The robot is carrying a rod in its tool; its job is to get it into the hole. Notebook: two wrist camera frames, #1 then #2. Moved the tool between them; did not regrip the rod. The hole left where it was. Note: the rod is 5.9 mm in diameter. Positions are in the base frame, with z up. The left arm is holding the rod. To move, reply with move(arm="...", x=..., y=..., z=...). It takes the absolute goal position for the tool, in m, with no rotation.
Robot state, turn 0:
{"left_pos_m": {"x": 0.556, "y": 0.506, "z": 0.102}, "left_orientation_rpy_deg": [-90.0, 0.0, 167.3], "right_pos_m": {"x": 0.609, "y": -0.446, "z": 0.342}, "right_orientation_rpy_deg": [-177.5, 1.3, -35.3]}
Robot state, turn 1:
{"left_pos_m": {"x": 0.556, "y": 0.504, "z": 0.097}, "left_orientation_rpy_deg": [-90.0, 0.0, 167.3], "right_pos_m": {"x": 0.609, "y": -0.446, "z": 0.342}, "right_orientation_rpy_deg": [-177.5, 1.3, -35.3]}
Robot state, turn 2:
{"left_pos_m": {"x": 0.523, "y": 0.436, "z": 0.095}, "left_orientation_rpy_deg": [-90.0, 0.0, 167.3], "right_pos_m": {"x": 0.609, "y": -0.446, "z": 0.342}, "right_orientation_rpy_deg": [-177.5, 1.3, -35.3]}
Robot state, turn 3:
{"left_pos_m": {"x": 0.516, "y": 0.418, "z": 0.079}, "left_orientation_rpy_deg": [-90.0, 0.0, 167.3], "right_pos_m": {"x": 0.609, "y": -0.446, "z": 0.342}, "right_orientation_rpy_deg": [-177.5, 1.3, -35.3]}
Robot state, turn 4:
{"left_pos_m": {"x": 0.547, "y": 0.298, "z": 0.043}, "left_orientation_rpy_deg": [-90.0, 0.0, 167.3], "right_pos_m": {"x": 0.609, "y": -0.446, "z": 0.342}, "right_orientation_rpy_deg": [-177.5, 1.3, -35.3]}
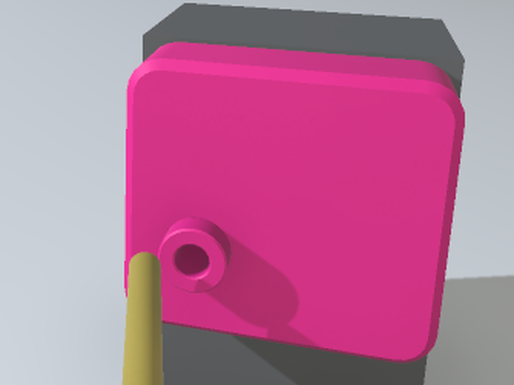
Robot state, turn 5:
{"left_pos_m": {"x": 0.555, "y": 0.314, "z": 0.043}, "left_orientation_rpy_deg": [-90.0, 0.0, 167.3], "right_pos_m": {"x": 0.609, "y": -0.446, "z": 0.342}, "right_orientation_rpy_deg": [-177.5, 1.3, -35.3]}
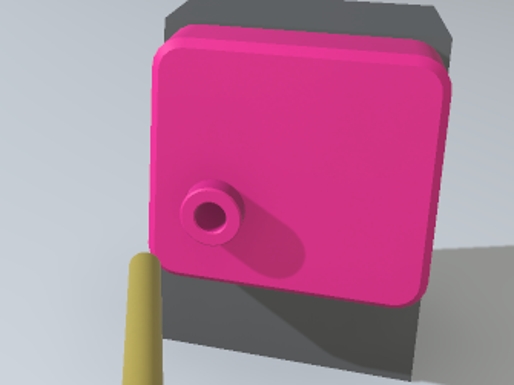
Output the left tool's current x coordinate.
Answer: 0.555 m
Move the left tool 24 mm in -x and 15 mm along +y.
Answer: move(arm="left", x=0.531, y=0.329, z=0.043)
